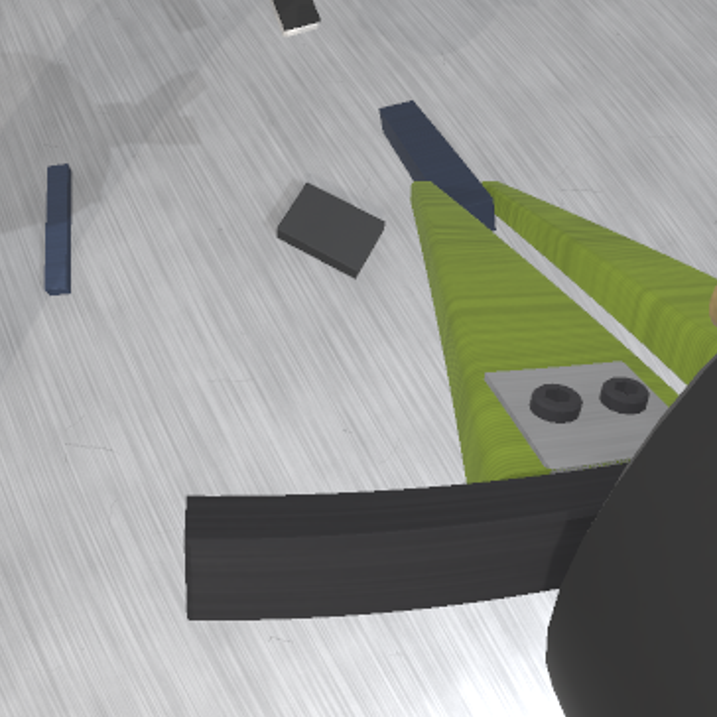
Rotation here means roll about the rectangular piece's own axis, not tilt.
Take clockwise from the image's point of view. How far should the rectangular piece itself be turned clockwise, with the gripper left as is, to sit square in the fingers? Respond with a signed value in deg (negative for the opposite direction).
+15
